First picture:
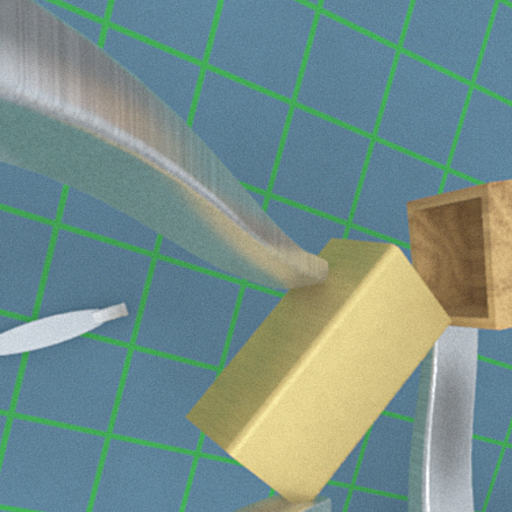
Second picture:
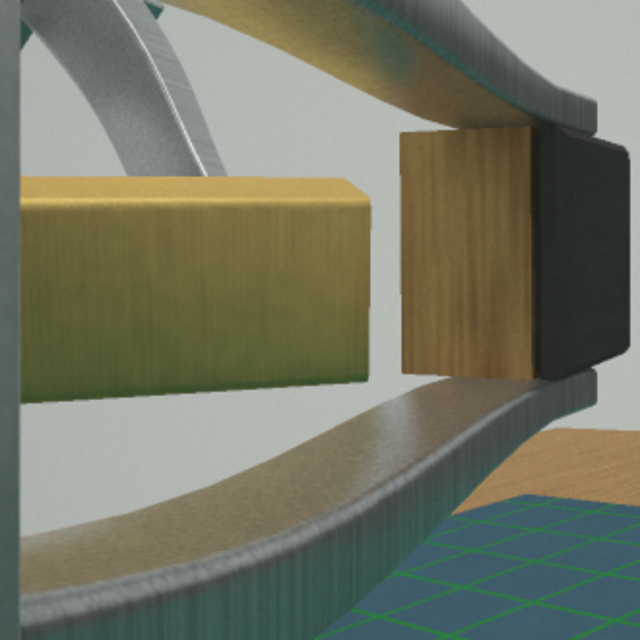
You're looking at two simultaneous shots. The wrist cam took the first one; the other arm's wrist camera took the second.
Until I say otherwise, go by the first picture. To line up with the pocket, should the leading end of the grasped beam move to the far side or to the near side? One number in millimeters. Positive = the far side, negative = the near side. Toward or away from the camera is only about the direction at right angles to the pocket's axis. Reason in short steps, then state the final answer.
The first picture: tip at (389, 279), pocket at (448, 261)
The second picture: tip at (354, 274), pocket at (450, 251)
Let g be the gap along the axis, d the offset away from the first picture's camera, and s the offset downward in the first picture
s ≈ 2.2 mm
In the first picture it looks 15.8 mm out along the axis: 0.8 g + 0.6 d = 15.8
In the second picture it looks 3.8 mm across the axis (down is positive): 1.0 d - 0.05 s = 3.8
Solving: g = 16.8 mm, d = 3.9 mm
So: -3.9
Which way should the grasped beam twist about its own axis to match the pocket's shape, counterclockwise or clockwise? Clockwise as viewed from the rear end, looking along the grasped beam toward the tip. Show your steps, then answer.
Across its tip, its midline runs from (359, 240) to (417, 315)
Matched to the pocket, that would run from (354, 240) to (422, 316)
So it's rolled about 10° clockwise
So: counterclockwise
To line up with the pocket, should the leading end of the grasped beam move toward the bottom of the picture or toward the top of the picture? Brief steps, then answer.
Tip at (389, 279), pocket at (448, 261)
Gap along the axis ≈ 16.8 mm
Pushed straight in, it lands at (440, 271)
Its miss has a component of 8.2 px toward the bottom of the picture
Scale that way ≈ 3.65 px/mm
Offset = 8.2 / 3.65 = 2.2 mm
So: up
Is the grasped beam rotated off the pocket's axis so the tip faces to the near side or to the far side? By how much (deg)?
4° to the near side
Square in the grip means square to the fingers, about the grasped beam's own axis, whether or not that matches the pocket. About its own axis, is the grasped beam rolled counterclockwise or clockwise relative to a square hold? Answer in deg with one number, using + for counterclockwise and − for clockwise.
-24
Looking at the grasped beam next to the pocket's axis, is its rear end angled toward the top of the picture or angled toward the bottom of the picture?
down
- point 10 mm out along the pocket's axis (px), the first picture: (417, 266)
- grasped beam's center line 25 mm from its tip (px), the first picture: (333, 350)
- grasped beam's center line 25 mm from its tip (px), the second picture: (198, 278)
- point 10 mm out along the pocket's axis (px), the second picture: (396, 251)
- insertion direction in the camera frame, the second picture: [0.94, 0.00, -0.34]
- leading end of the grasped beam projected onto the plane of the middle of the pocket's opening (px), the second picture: (444, 274)
